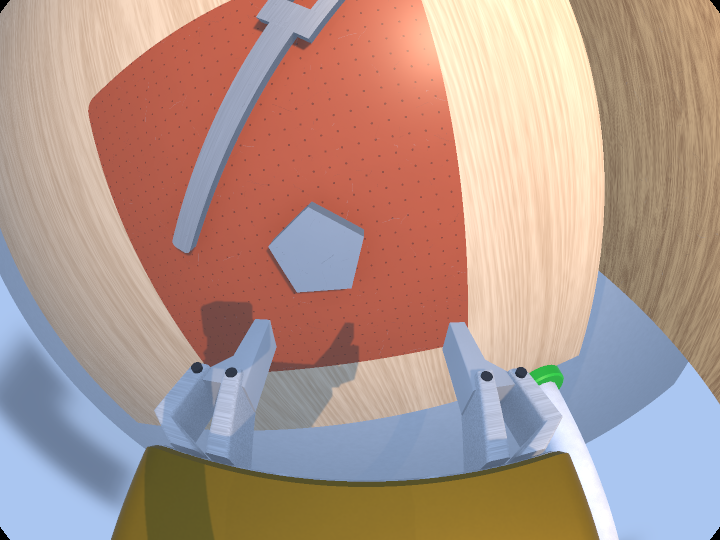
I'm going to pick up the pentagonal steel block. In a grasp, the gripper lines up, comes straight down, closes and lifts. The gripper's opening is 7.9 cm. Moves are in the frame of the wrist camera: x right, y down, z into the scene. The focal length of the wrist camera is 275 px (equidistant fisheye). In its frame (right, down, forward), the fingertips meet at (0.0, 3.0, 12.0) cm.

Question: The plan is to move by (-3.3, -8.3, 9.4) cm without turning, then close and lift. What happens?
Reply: It slips out as the fingers close.

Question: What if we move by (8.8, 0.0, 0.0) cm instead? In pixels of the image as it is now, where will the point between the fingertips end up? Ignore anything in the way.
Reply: (532, 328)

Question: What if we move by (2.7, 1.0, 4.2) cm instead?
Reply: (404, 336)

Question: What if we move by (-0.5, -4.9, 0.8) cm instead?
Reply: (348, 229)

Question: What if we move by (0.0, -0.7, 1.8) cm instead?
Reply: (359, 316)

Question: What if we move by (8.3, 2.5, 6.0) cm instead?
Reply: (475, 347)

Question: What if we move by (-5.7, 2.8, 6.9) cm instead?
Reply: (280, 349)

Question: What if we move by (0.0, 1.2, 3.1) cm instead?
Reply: (359, 344)

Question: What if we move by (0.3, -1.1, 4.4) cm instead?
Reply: (365, 301)
